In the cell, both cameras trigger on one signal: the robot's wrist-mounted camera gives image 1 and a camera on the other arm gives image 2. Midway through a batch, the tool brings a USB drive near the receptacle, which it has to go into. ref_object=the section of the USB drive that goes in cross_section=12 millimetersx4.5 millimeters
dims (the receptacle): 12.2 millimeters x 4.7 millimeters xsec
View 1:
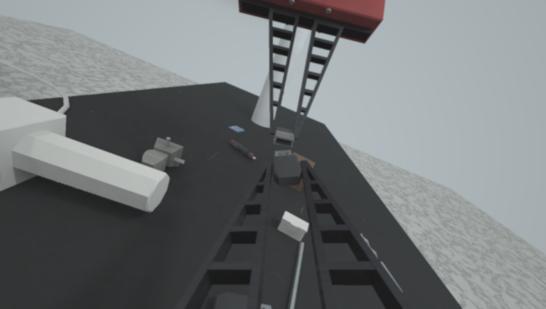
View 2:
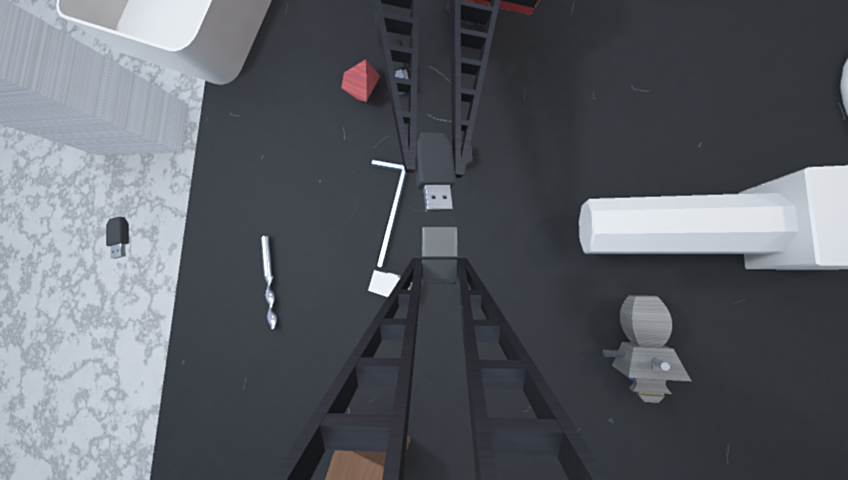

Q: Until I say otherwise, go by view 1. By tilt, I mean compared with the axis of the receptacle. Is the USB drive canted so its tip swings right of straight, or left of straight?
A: Left
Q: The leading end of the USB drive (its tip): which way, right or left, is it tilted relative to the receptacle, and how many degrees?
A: Left, 6°
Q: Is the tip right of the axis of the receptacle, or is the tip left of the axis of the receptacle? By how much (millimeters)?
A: 0.9 mm left
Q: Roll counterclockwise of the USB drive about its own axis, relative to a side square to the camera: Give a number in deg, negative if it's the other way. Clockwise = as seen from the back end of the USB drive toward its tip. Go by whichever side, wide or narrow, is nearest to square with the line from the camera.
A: -9
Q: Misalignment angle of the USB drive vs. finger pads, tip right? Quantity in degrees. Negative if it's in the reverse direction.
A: -6
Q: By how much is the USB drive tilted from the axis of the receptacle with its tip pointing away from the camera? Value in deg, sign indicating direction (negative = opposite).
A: -1
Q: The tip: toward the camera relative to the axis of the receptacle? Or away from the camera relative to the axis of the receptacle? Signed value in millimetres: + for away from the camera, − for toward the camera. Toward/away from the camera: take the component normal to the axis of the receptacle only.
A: +4.8
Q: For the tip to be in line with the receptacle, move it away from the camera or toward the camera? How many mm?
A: 4.8 mm toward
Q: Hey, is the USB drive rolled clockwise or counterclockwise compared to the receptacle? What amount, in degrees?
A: 15 degrees counterclockwise
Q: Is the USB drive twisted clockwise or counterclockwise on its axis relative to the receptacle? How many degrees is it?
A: 15 degrees counterclockwise
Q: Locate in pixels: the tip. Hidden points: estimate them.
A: (282, 153)
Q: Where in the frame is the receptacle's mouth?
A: (283, 142)
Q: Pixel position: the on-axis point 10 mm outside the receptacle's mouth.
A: (283, 147)
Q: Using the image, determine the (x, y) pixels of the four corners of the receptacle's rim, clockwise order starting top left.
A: (276, 137), (292, 140), (290, 146), (275, 143)
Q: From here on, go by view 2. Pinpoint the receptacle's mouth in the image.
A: (439, 228)
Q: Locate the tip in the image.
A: (439, 210)
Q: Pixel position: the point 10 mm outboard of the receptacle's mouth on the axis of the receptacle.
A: (439, 207)
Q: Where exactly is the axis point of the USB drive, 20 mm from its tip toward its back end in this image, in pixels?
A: (434, 170)
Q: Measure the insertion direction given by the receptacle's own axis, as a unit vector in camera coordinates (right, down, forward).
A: [-0.01, 0.98, -0.21]
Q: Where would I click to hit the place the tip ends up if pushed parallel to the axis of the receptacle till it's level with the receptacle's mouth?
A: (439, 231)
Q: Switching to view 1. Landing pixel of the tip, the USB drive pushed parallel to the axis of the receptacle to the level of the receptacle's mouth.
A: (282, 147)
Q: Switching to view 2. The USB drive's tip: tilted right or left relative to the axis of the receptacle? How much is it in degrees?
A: 6 degrees right
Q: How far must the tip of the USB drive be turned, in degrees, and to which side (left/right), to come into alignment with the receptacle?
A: 6 degrees, left
